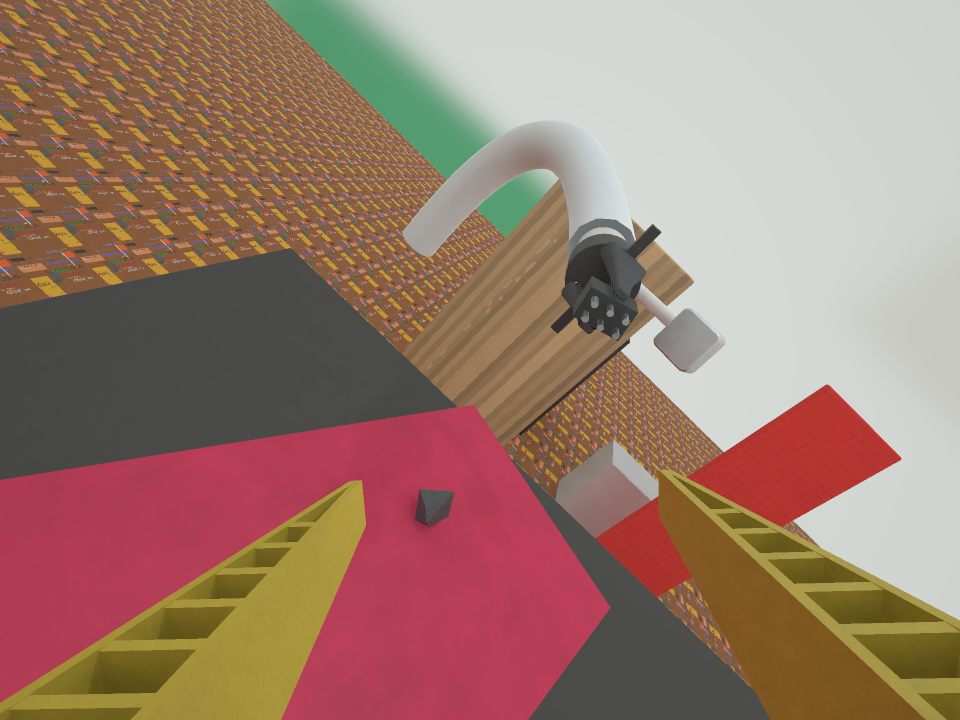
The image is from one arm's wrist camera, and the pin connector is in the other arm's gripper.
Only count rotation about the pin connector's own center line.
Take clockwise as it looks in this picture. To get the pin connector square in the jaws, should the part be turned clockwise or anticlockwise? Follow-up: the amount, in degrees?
12 degrees clockwise
